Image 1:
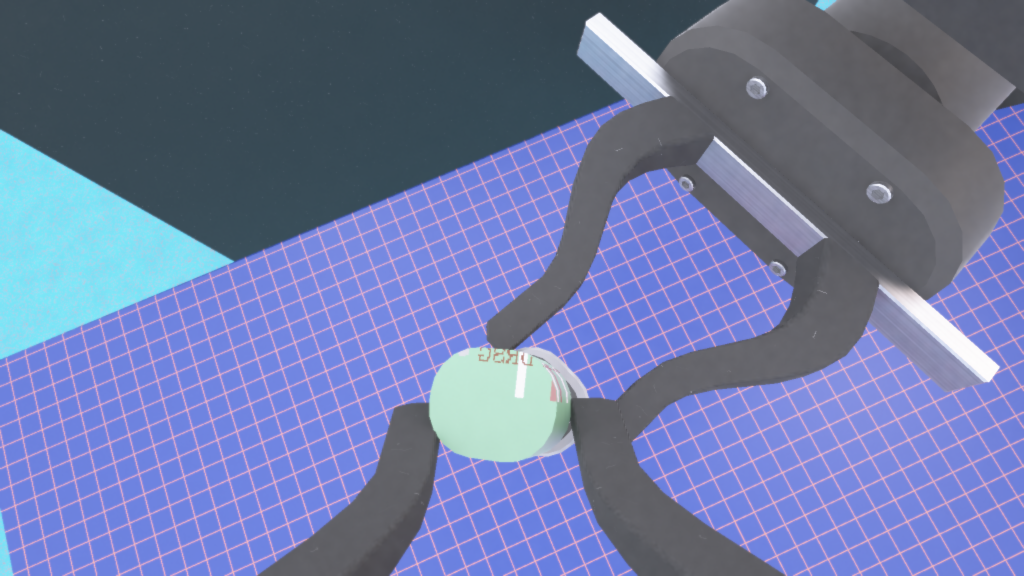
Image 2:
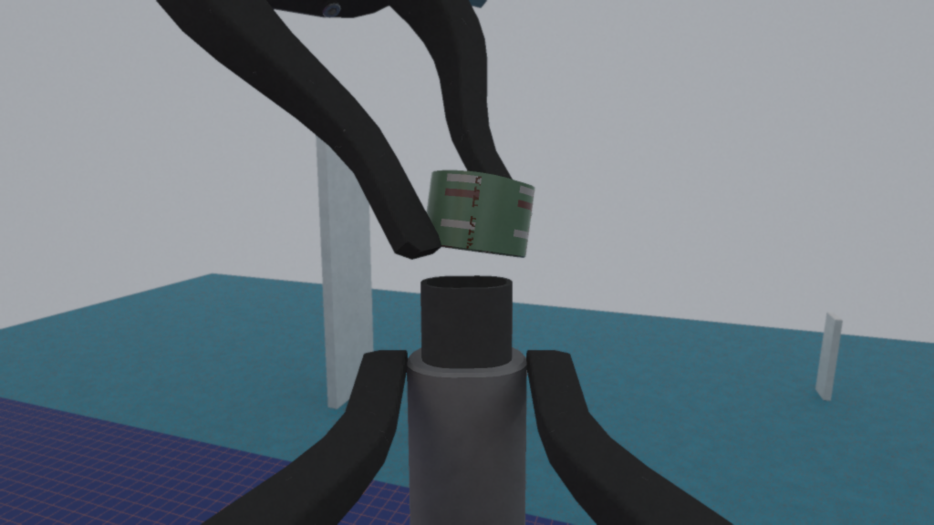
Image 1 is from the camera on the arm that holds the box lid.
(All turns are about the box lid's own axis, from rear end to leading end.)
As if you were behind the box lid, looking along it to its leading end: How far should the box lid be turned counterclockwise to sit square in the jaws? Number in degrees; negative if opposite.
8

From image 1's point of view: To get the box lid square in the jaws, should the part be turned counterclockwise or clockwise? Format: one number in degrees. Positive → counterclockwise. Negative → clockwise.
8

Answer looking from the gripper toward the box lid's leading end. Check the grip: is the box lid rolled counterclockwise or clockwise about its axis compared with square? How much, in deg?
clockwise, 8°

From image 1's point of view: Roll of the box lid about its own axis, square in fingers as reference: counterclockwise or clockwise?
clockwise
